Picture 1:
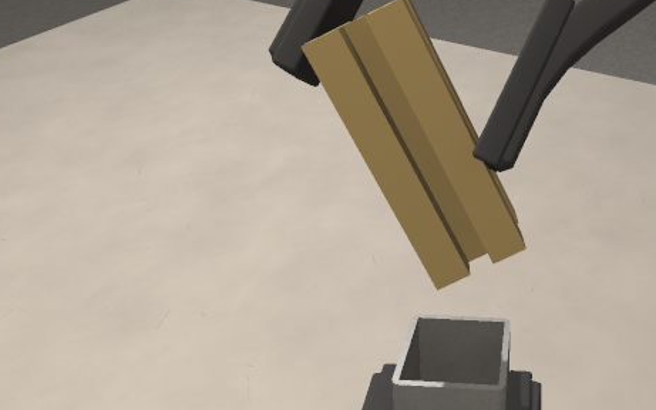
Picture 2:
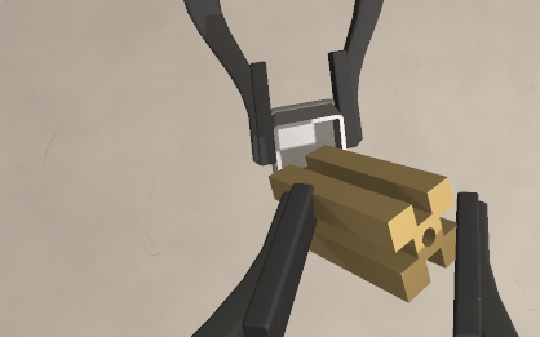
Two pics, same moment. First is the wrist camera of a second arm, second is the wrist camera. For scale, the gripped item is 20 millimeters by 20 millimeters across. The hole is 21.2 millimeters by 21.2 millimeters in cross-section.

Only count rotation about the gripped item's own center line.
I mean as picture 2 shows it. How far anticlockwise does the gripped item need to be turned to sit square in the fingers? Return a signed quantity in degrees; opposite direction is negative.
-22
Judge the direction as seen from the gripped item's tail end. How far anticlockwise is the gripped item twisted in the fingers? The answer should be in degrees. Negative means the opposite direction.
22
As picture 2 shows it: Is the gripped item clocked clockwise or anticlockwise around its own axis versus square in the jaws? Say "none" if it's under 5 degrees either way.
anticlockwise
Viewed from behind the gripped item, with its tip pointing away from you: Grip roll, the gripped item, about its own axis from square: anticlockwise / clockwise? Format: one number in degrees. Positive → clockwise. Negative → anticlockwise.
-22
